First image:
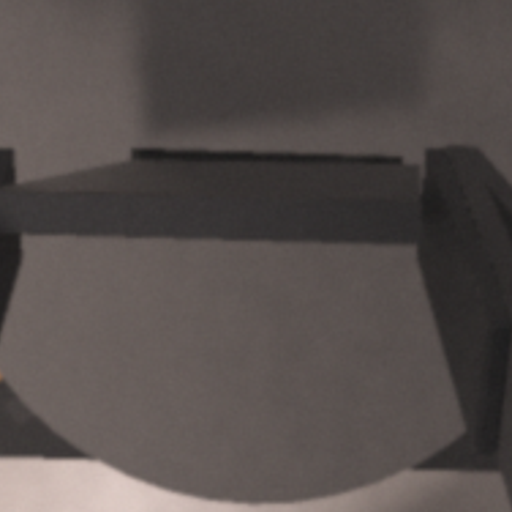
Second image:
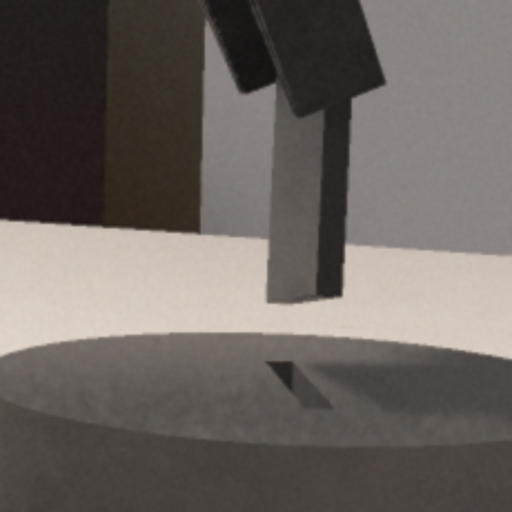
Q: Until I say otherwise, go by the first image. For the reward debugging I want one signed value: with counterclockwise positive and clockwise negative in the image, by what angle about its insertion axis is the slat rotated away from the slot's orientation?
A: 2°
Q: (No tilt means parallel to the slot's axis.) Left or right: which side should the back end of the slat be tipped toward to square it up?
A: Right
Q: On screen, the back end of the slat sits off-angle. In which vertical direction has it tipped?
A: Up
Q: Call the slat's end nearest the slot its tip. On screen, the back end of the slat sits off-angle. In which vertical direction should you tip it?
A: Down
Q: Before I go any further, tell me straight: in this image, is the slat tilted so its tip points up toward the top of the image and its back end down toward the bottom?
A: No
